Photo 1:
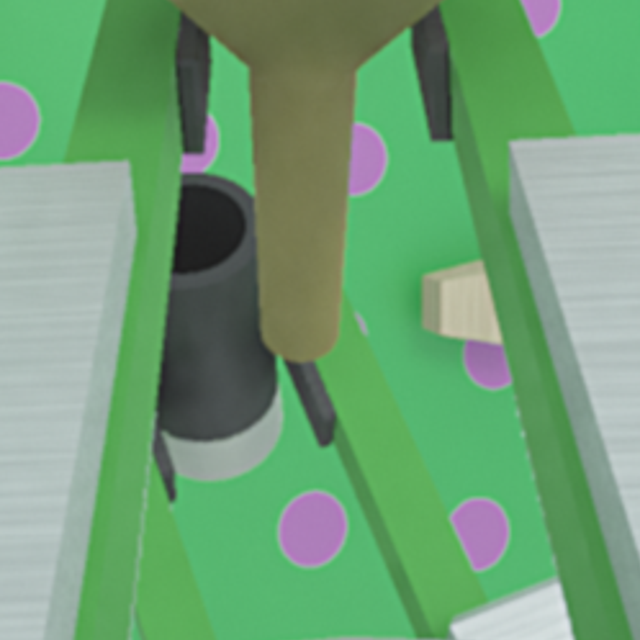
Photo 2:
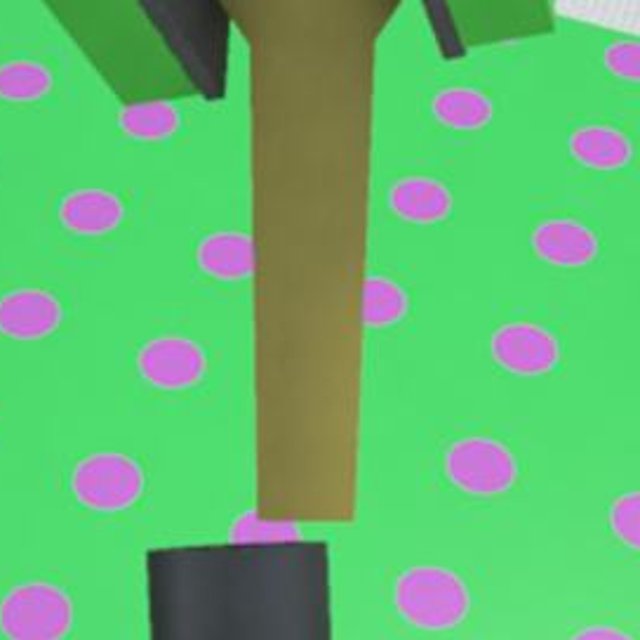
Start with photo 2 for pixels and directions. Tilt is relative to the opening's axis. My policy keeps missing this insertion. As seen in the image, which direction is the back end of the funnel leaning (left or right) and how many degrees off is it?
Right, 3 degrees

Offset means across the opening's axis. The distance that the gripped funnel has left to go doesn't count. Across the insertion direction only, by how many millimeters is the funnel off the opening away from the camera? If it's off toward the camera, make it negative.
-23 mm

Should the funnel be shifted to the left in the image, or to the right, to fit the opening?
It should be shifted to the left.

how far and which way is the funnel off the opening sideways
7 mm right
